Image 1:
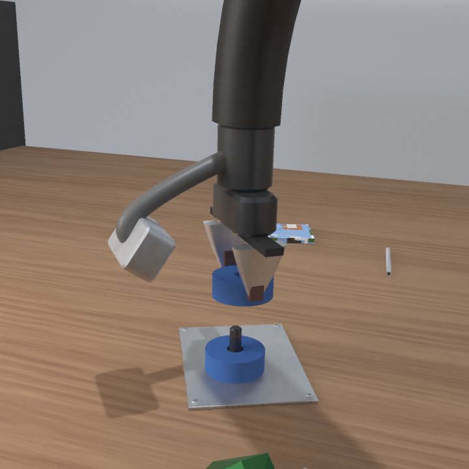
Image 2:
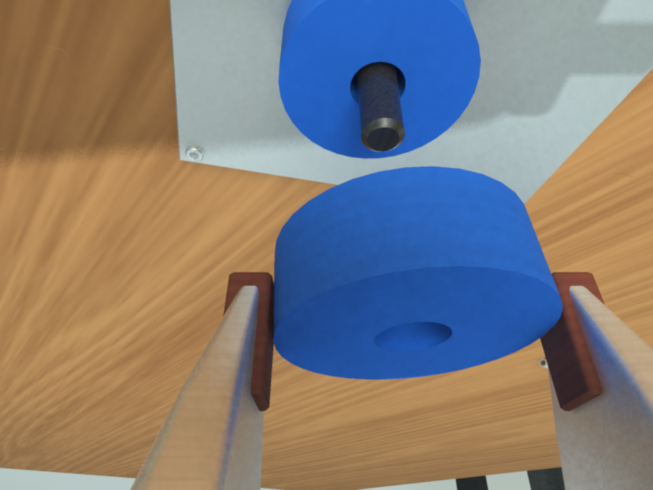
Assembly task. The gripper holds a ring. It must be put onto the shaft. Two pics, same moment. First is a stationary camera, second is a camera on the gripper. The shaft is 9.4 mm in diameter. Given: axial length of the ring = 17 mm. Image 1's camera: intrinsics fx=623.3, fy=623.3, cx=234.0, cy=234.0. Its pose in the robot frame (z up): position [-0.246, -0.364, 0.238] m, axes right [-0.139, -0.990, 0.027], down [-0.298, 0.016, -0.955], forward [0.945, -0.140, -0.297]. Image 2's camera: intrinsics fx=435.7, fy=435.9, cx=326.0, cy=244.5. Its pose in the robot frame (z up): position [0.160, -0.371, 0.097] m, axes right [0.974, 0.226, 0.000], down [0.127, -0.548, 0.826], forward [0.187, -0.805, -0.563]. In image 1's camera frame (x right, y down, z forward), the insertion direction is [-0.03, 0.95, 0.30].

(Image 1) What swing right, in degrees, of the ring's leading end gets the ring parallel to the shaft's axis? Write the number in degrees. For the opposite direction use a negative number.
-1

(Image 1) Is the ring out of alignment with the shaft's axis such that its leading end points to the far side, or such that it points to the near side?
near side

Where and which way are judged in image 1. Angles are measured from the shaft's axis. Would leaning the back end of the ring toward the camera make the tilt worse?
No

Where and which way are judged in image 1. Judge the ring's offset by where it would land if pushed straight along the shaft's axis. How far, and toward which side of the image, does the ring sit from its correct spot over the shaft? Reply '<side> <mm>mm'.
right 4.3mm

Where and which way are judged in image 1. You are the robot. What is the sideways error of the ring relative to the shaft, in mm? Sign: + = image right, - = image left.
+4.3 mm

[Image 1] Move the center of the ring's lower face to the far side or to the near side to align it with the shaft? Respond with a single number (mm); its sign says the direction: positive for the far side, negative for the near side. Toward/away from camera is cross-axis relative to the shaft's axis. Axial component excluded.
-3.4

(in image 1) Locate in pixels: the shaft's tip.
[235, 327]

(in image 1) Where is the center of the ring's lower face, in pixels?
[242, 295]

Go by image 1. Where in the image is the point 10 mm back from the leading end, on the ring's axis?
[242, 283]

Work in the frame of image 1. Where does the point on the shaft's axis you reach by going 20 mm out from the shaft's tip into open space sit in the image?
[236, 303]

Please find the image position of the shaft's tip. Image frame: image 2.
[383, 139]

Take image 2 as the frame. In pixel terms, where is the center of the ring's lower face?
[398, 251]

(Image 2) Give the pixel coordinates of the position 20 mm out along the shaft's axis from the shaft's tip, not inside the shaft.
[391, 213]

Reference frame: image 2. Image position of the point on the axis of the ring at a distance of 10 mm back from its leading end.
[406, 298]

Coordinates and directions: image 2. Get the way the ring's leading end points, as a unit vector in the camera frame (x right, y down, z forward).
[-0.05, -0.83, 0.55]

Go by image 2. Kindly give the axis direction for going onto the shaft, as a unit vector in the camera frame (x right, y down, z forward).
[0.00, -0.83, 0.56]

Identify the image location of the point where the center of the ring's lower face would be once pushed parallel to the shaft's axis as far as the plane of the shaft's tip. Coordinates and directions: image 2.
[387, 157]

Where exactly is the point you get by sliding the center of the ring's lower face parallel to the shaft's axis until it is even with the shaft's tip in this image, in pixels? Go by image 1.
[241, 325]

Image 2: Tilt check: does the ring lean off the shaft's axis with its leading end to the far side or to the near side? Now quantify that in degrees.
1° to the near side
